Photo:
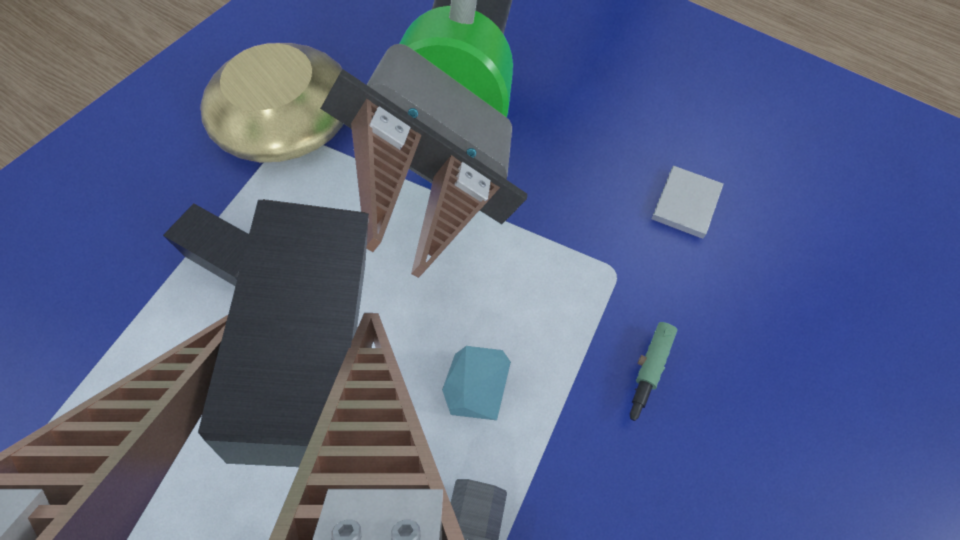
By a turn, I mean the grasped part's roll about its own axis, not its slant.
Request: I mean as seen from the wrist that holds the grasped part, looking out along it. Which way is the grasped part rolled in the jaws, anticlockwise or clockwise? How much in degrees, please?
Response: Clockwise, 12°
